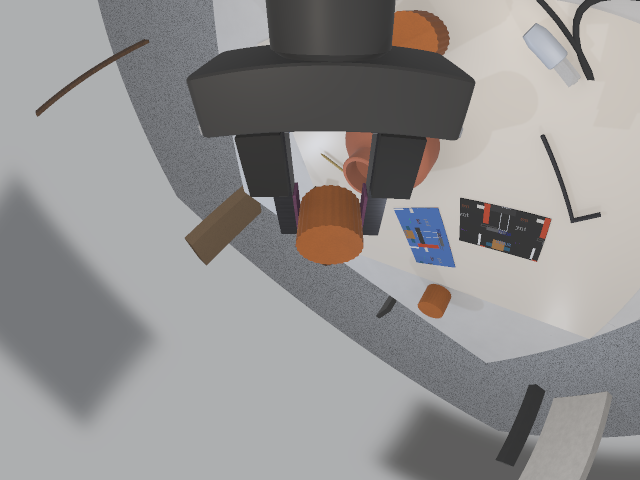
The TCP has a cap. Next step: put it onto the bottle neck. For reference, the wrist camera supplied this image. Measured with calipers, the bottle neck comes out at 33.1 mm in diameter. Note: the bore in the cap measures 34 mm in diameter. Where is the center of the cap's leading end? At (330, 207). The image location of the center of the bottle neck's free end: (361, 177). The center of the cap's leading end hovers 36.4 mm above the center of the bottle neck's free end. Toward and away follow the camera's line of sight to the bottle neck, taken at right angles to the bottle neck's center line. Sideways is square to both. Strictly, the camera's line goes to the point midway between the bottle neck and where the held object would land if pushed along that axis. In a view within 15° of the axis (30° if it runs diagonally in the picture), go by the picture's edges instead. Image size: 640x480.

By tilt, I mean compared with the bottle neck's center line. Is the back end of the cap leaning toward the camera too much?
Yes
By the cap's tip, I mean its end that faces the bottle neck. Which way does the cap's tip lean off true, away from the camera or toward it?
Away
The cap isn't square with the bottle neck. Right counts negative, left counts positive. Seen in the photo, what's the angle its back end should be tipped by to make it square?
29°
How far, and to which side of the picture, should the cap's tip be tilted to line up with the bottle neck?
29° to the right
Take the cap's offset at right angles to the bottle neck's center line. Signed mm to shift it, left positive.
-1.7 mm
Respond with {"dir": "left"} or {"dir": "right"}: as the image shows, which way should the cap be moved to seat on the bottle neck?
{"dir": "right"}
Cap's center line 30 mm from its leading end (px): (329, 246)
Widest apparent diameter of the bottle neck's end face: 45 px
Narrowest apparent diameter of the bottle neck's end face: 29 px
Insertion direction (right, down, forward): [0.60, -0.68, 0.43]
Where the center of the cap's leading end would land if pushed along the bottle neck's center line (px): (359, 176)
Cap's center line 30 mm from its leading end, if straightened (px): (300, 239)
